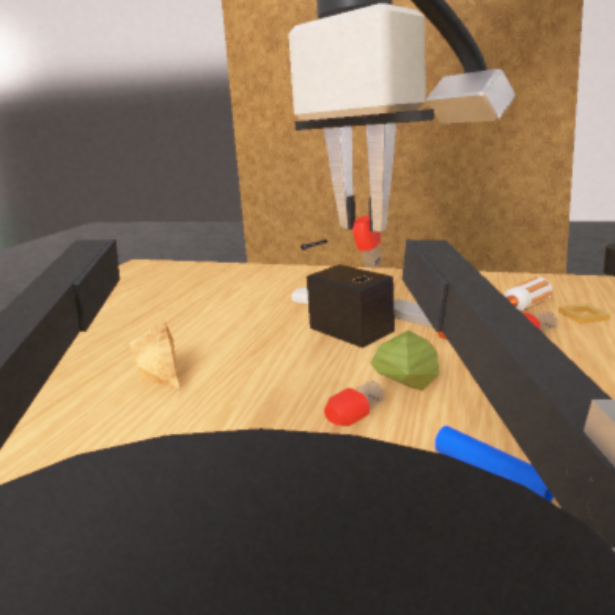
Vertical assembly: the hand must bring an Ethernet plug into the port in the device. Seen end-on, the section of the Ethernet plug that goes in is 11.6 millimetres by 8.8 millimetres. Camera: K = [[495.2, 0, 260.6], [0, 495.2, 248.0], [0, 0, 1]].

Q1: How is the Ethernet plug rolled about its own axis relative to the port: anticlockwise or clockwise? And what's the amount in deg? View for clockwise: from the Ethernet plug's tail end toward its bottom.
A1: Can't tell exactly from this view: somewhere between 2.0° clockwise and 39.0° anticlockwise. I'd look again from closer, or from another side.
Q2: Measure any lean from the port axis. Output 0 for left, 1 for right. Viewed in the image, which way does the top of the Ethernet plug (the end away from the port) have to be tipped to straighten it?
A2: 1
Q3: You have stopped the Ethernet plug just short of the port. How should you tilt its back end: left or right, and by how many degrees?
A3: Right, 10.6°
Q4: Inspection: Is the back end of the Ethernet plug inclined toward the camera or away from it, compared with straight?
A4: The back end is inclined 13.0° toward the camera.
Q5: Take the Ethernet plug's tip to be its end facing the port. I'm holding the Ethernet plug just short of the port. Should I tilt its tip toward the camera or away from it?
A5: Toward the camera.
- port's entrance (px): (362,279)
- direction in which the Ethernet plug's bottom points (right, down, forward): [0.31, 0.86, 0.40]
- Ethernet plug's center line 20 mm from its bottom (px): (367,237)
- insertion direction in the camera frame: [0.09, 0.97, 0.24]
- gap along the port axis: 13.1 mm
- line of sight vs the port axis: 71.6°
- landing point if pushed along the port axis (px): (374,282)
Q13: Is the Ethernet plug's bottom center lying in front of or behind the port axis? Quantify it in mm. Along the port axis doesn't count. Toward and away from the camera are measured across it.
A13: Can't tell exactly from this view: probably between 14.0 mm in front and 1.0 mm behind. A closer look or another angle would help.
